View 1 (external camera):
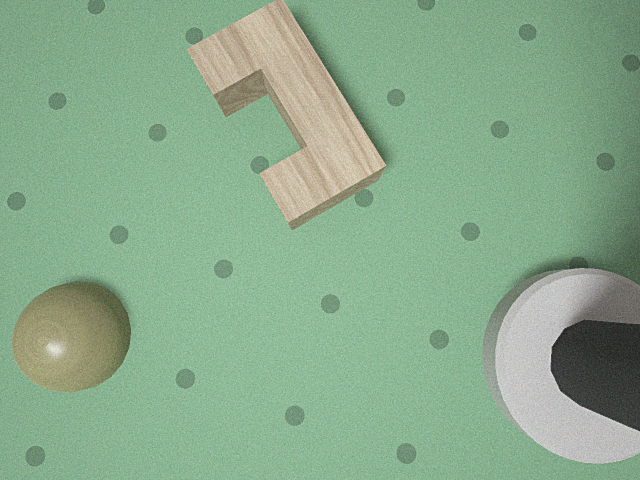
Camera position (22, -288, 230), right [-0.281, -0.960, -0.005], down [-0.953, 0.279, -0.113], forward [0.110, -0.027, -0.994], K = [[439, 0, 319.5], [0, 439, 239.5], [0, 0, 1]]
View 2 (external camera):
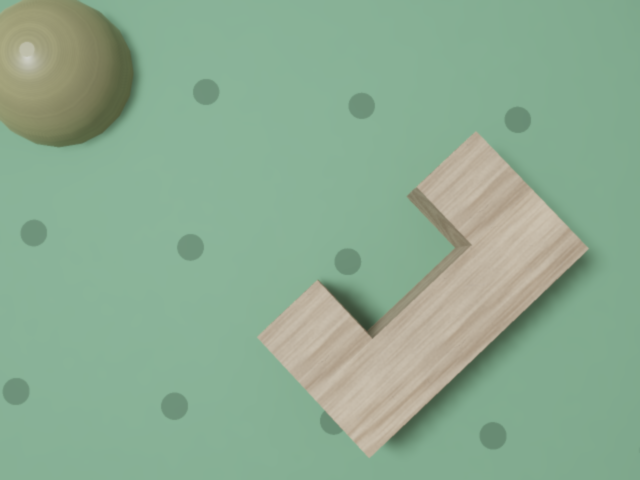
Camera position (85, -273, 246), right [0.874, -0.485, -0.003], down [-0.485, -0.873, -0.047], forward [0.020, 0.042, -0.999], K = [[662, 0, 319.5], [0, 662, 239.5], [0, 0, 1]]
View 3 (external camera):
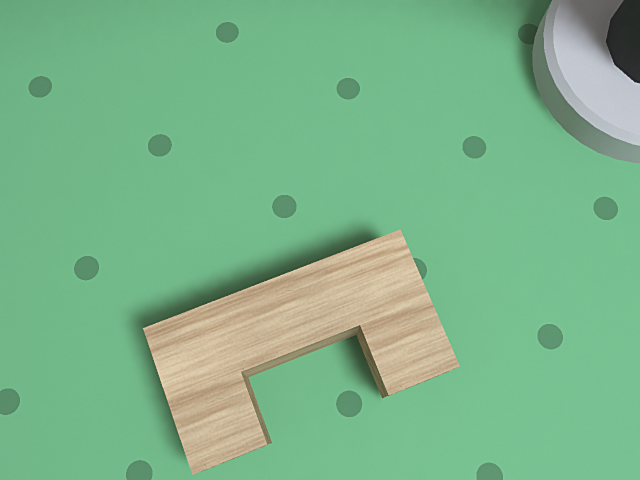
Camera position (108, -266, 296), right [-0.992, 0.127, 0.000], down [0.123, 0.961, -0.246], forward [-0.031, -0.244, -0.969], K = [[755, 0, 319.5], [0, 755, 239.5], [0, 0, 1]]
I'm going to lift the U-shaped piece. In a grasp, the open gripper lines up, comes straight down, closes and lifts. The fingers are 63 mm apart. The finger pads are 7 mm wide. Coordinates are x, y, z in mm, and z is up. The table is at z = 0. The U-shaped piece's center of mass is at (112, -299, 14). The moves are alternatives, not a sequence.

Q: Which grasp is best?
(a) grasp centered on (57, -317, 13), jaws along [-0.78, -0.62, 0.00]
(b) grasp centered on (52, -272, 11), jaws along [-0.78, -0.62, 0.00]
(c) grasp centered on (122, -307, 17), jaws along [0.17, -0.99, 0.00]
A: (c)

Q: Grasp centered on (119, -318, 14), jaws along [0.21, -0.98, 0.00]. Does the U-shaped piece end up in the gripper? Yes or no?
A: Yes

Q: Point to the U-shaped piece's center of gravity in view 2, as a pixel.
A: (424, 299)

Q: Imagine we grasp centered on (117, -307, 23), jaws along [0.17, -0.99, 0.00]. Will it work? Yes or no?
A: Yes

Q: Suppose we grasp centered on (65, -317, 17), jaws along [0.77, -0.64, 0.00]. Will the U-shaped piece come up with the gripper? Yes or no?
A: No

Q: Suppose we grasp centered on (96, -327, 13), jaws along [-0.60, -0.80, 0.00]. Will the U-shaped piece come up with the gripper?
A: No.

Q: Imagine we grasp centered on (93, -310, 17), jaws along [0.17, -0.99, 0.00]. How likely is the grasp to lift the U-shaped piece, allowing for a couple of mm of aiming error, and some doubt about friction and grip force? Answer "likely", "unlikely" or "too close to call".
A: too close to call
